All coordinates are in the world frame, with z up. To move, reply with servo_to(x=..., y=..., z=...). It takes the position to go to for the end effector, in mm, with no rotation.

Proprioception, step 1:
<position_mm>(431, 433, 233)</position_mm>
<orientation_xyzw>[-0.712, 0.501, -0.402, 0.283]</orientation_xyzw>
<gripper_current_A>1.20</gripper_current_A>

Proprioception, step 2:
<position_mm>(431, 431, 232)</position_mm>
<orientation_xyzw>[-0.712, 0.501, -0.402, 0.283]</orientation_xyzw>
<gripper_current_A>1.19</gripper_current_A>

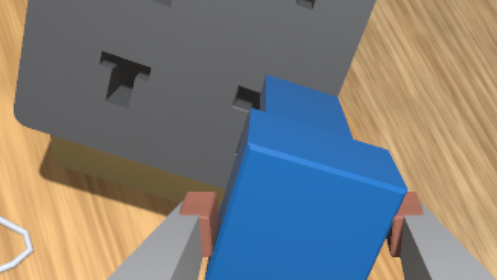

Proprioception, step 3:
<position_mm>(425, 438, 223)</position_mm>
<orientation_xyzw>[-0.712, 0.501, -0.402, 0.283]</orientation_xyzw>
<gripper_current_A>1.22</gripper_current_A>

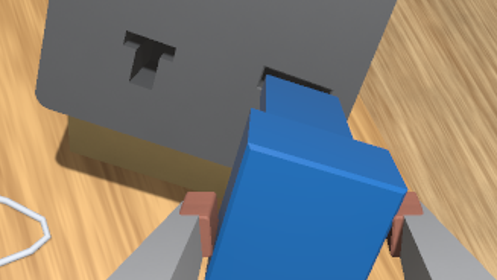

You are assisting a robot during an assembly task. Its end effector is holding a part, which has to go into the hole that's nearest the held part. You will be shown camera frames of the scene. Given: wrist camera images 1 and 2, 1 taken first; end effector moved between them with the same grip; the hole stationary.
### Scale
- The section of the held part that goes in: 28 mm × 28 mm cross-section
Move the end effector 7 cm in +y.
servo_to(x=425, y=508, z=223)

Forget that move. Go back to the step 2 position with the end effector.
servo_to(x=431, y=431, z=232)
